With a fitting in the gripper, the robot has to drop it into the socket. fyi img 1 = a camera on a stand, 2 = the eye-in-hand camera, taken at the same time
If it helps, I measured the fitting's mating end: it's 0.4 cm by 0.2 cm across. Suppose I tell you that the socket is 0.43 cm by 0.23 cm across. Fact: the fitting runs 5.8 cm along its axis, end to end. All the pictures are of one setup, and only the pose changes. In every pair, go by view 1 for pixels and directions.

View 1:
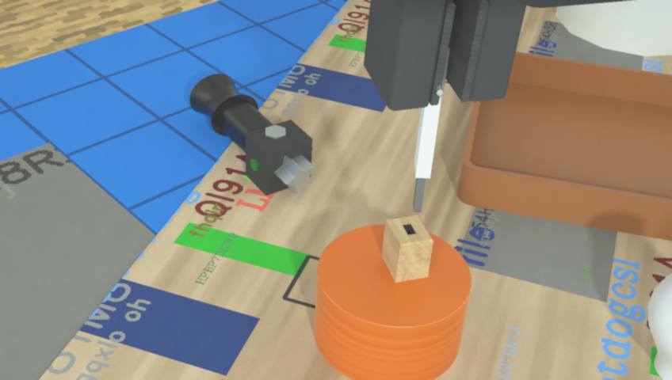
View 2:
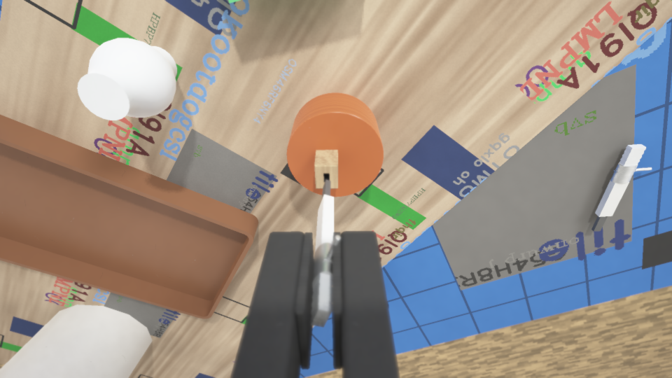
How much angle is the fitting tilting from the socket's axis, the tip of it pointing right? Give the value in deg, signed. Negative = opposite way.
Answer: 0

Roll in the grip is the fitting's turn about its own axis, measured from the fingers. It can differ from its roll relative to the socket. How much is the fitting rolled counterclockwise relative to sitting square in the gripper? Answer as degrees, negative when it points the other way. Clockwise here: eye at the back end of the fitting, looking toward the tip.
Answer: -19

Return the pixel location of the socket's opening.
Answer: (409, 229)

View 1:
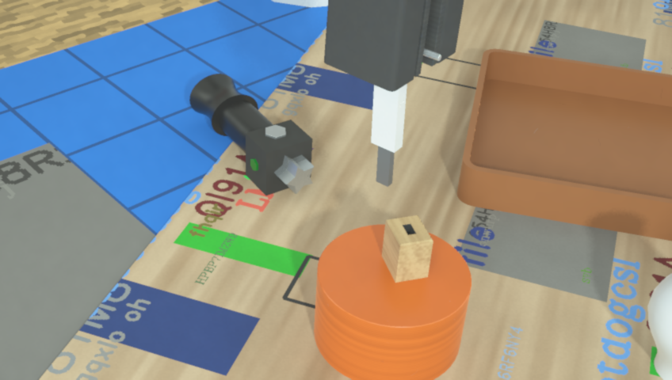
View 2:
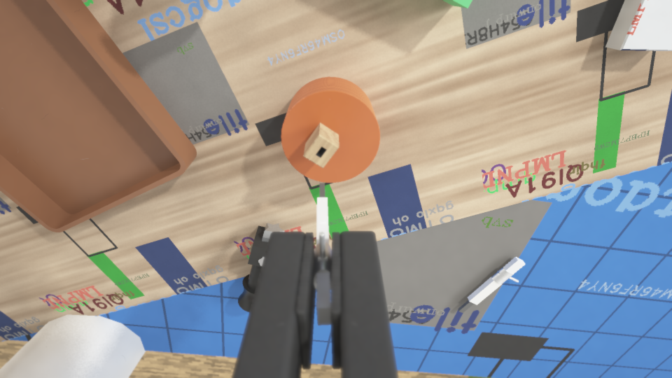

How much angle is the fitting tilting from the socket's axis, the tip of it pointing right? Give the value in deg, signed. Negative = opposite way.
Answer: 2

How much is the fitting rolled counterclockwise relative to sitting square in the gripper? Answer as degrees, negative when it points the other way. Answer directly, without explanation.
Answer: 0

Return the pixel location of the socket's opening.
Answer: (409, 229)
